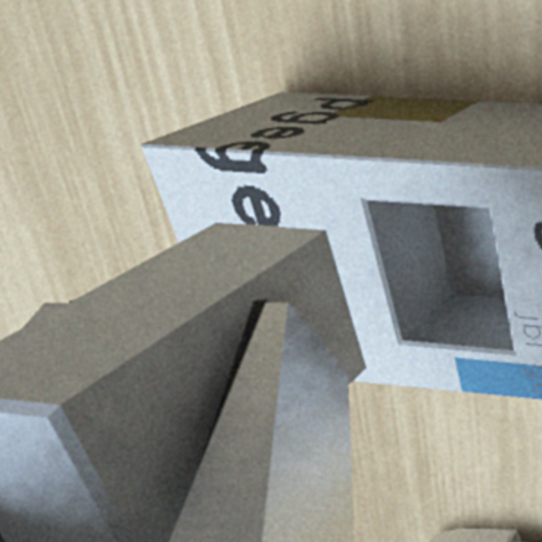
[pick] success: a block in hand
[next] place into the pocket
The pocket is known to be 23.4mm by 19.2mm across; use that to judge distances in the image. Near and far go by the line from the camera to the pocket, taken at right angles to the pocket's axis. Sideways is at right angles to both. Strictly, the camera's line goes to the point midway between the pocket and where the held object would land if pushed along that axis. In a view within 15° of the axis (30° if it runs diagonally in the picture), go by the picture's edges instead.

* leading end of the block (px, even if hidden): [298, 295]
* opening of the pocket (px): [441, 279]
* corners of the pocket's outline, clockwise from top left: [364, 201], [487, 209], [512, 352], [400, 342]
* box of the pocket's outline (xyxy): [364, 201, 512, 352]
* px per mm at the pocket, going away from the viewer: 5.3
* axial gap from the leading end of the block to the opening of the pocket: 29 mm
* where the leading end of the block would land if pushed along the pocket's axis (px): [420, 209]
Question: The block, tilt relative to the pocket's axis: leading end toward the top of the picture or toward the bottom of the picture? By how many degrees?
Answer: up, 0.8 degrees
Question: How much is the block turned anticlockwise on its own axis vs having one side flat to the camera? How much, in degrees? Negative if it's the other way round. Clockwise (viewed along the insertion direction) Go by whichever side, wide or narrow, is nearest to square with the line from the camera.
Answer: -33.4
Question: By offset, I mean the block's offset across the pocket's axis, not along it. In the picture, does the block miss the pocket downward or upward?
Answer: It misses upward in the picture.
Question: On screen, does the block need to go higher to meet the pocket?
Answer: No
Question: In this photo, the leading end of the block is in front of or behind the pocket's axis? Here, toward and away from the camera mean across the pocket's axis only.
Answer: in front
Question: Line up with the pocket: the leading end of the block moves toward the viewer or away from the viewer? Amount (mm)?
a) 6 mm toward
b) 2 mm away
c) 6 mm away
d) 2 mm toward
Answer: c
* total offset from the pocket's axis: 11 mm
